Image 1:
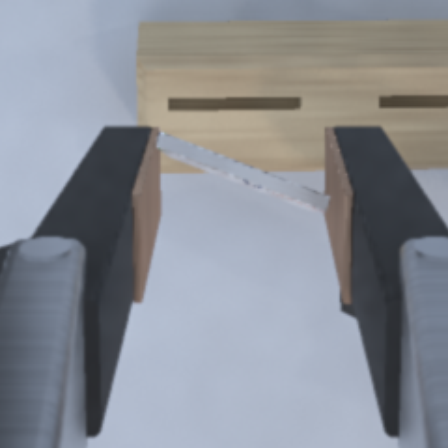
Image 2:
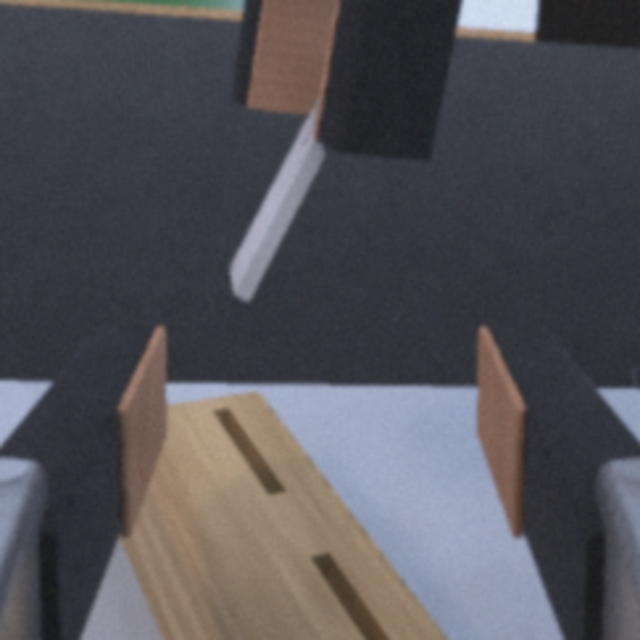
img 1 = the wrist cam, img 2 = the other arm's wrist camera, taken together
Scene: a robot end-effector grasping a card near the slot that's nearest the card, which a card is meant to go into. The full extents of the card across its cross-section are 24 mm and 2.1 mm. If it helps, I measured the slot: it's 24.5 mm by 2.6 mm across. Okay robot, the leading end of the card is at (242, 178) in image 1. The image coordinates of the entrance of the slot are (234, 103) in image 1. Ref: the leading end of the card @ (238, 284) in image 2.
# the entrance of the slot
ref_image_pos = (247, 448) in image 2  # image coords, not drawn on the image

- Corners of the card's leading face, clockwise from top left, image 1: (175, 145), (314, 198), (310, 211), (170, 157)
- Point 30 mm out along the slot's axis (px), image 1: (246, 182)
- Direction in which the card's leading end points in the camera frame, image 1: [0.00, 0.20, 0.98]
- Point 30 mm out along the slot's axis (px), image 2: (252, 250)
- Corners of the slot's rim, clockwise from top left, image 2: (212, 410), (228, 407), (286, 491), (268, 495)
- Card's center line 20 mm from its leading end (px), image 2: (306, 153)
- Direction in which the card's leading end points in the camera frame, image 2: [-0.46, 0.89, 0.01]
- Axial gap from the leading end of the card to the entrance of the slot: 25.1 mm
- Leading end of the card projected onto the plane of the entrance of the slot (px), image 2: (234, 449)
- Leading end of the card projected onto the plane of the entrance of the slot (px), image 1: (232, 112)
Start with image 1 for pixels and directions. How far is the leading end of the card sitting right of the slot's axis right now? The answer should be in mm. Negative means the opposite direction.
-0.6
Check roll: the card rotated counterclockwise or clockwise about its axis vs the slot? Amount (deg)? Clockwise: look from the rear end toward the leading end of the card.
Clockwise, 21°
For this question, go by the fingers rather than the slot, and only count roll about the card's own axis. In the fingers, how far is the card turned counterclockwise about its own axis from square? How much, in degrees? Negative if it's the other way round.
-21
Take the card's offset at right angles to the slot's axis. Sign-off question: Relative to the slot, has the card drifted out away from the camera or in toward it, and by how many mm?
Out away from the camera, 1.7 mm
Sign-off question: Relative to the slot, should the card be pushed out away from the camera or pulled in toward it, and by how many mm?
In toward the camera, 1.7 mm
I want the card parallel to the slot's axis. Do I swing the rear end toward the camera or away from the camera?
Away
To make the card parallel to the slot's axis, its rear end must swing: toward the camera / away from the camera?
Away
